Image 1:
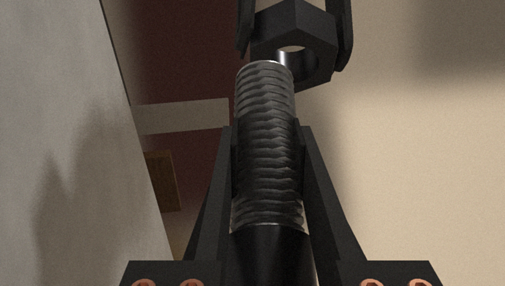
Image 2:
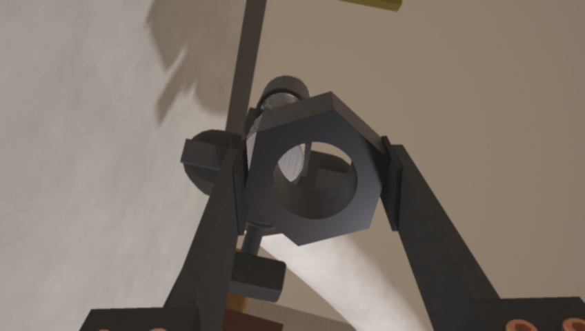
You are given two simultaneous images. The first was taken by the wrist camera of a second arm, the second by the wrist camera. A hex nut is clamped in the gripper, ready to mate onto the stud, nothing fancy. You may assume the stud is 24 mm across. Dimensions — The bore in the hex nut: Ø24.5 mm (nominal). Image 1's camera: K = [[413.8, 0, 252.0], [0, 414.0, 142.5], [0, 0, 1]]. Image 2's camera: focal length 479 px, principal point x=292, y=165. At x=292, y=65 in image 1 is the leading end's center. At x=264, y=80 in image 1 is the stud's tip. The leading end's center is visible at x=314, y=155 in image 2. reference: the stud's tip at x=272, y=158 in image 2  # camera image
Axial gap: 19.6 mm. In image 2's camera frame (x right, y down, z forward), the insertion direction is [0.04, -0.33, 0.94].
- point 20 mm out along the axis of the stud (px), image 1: x=263, y=46
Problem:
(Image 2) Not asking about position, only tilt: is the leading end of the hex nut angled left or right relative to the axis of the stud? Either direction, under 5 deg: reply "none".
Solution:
none
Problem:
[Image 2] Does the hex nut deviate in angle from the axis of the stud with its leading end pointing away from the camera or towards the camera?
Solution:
towards
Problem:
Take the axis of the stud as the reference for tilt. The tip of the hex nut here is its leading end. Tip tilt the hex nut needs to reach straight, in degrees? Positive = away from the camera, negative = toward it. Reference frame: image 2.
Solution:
+3°
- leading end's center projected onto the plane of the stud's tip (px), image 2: x=314, y=139
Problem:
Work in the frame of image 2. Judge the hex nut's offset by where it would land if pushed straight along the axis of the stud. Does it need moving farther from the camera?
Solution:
Yes.
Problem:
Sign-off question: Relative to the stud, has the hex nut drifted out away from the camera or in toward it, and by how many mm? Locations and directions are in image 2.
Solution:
In toward the camera, 9 mm
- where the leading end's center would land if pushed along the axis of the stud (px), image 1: x=294, y=97
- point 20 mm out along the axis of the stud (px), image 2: x=267, y=178
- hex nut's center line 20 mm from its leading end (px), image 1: x=290, y=34
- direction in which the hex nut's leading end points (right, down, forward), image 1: [-0.01, 0.85, -0.53]
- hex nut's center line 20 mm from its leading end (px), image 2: x=315, y=181
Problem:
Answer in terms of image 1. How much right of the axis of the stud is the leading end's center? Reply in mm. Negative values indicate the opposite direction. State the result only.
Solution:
12
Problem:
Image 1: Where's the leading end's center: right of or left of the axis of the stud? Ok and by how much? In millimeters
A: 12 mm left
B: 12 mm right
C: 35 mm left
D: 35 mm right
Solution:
B
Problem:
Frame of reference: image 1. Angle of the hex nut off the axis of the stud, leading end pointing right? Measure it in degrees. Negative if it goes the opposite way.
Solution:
-1
